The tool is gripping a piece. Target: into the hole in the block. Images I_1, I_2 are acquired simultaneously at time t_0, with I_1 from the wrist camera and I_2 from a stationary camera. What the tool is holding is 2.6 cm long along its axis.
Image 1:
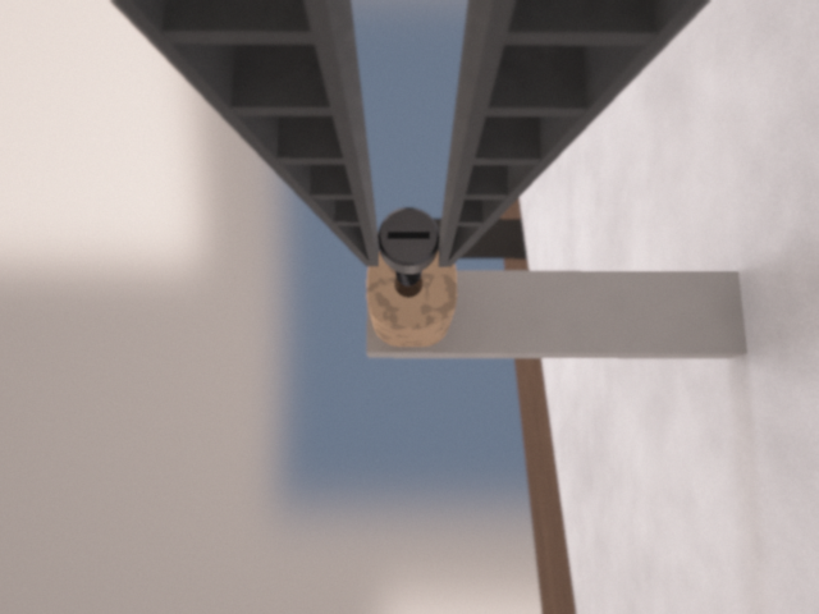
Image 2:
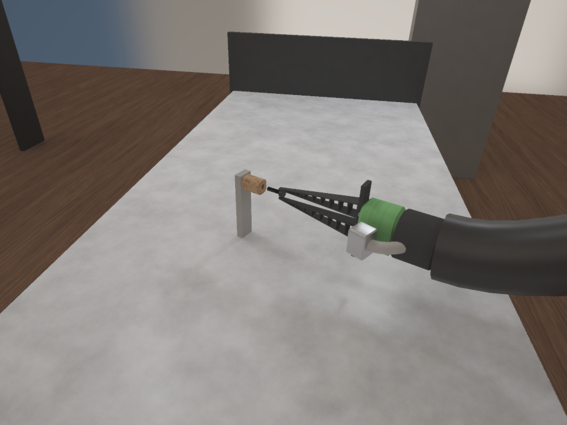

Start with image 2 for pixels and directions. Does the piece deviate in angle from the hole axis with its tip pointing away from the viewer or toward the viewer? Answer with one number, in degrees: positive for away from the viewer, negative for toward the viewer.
-0.2
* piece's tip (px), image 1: (408, 273)
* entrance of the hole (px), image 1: (408, 283)
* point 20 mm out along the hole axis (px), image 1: (408, 259)
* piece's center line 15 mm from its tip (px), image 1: (408, 253)
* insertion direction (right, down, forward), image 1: [0.00, 0.22, 0.98]
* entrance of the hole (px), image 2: (262, 186)
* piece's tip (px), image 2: (268, 188)
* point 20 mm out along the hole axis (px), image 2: (274, 190)
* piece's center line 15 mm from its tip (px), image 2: (277, 191)
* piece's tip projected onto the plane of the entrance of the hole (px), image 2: (262, 186)
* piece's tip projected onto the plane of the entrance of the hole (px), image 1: (408, 283)
